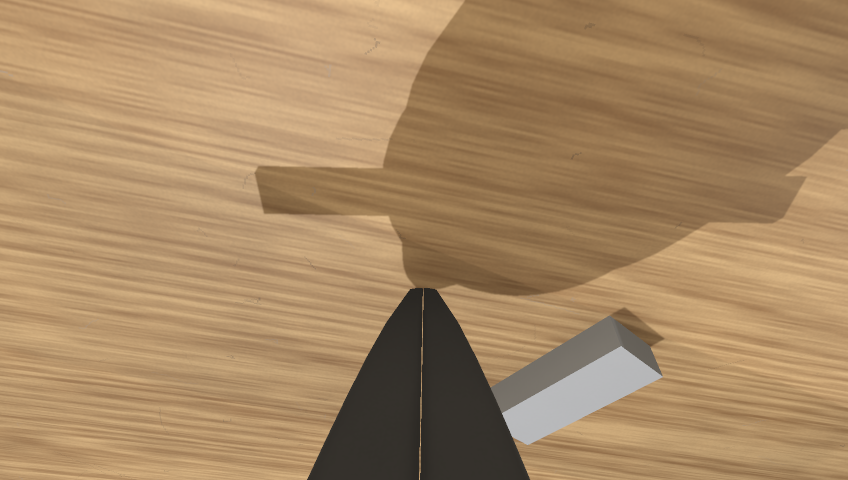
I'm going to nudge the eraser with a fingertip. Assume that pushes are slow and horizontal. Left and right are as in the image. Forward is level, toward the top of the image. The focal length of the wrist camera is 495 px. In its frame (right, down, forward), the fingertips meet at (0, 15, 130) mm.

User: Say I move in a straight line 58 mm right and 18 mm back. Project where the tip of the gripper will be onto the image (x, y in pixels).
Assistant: (628, 342)

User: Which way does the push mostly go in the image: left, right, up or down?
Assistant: right

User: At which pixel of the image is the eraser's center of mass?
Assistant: (565, 385)

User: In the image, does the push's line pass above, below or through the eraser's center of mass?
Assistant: Above it

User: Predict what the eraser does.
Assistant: It slides, and turns clockwise by about 25° (seen from above).
